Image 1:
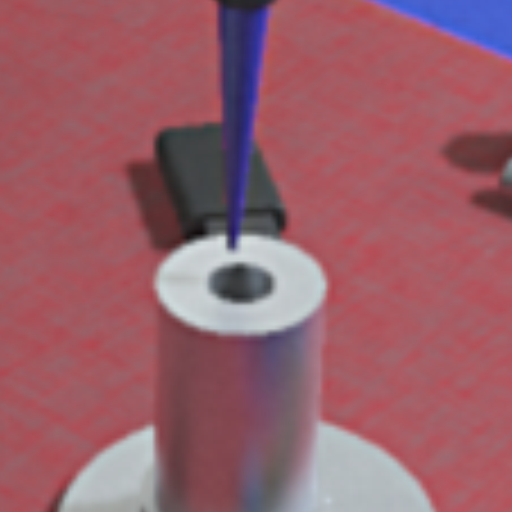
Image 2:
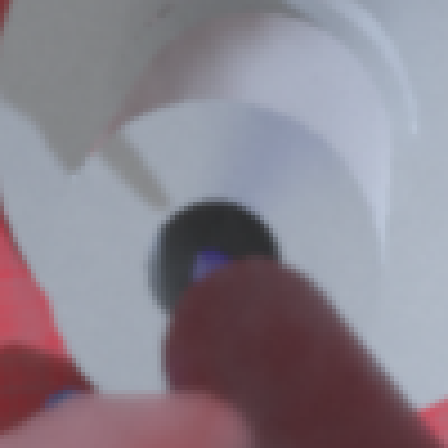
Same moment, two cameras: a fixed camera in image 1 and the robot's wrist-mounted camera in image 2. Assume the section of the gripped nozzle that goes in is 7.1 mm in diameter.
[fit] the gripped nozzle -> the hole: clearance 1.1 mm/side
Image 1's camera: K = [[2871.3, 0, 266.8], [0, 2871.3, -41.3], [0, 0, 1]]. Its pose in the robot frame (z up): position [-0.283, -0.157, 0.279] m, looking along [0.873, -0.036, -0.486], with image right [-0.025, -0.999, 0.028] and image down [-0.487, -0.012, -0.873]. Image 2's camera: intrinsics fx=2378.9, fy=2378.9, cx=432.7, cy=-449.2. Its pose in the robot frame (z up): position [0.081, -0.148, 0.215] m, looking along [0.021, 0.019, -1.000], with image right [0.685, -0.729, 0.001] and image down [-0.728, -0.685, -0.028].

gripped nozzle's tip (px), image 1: (232, 248)
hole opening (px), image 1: (240, 283)
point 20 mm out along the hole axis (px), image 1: (244, 160)
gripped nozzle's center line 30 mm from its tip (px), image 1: (241, 40)
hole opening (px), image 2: (214, 267)
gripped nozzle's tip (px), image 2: (207, 260)
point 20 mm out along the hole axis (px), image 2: (184, 357)
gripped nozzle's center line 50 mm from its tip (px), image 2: (276, 401)
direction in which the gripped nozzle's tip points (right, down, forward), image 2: [-0.16, 0.16, 0.97]
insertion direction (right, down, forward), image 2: [0.00, 0.03, 1.00]
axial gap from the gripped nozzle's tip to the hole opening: 4.8 mm
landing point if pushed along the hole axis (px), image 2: (214, 241)
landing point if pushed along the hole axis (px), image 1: (231, 277)
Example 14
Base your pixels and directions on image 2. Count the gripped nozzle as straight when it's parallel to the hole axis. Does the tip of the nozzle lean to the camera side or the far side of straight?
It leans to the far side, by 10°.
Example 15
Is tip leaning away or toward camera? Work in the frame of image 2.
away
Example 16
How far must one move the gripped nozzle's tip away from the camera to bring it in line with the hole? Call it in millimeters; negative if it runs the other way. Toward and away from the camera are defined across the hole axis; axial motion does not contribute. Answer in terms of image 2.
+1.7
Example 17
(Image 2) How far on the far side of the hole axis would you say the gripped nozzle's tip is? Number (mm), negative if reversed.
-1.7
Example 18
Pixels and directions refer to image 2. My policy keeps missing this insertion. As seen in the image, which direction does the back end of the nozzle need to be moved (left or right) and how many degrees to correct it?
Left, 6 degrees
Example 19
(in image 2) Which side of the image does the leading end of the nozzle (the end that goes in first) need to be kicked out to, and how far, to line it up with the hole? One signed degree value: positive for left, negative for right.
-6°
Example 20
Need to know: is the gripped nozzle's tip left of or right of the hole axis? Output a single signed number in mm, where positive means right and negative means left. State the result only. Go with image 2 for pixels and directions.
-0.6
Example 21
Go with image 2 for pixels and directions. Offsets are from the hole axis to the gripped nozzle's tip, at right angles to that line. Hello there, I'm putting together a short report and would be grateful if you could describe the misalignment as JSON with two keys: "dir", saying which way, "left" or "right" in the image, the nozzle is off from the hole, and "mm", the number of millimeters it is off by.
{"dir": "left", "mm": 0.6}
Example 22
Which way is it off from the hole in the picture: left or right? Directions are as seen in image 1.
Left
